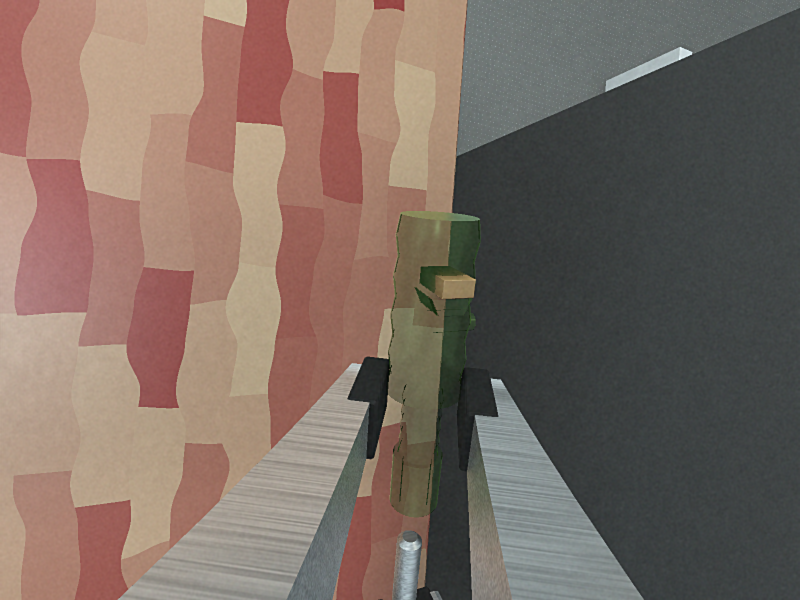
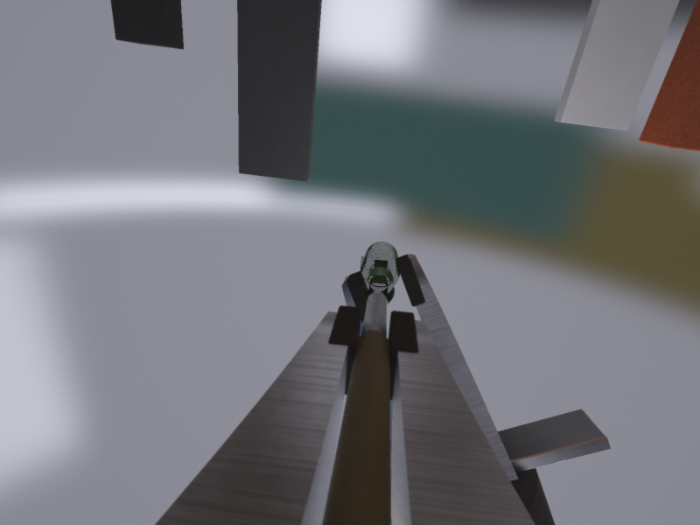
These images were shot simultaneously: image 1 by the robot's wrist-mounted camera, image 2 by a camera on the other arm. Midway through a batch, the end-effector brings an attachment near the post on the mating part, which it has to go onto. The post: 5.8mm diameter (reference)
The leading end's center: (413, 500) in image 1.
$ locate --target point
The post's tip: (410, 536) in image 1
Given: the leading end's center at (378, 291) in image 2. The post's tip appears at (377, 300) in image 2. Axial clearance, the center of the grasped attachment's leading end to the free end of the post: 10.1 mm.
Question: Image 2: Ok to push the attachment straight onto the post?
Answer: Yes. It's lined up and straight, so guide it straight on.
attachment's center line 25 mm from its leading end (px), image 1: (422, 400)
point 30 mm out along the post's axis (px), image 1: (421, 422)
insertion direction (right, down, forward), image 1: [-0.07, 0.95, 0.29]
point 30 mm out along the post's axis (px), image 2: (379, 277)
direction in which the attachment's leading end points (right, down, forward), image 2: [-0.10, 0.20, -0.98]
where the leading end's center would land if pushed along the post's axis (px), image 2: (377, 300)
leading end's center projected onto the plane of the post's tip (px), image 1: (409, 536)

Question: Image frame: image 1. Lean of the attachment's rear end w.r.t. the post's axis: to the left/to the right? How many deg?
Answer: 0 degrees
